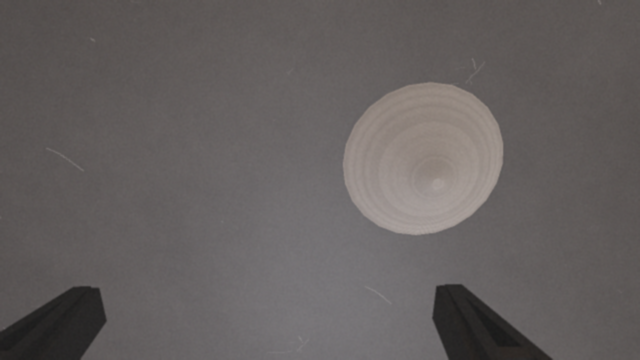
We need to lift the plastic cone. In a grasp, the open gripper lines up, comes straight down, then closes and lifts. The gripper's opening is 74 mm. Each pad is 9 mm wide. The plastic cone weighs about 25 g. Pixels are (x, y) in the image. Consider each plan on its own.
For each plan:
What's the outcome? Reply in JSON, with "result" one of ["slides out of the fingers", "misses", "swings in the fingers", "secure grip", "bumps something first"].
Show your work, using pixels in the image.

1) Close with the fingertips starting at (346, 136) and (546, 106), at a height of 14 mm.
Way in: clear.
Between the pads: nothing. They close 2 mm short of it.
Answer: {"result": "misses"}

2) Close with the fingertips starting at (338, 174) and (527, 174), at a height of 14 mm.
Way in: clear.
The fingers overlap it by 8 mm from their tips.
They meet a corner or a slope.
That's too steep for friction to hold.
Answer: {"result": "slides out of the fingers"}
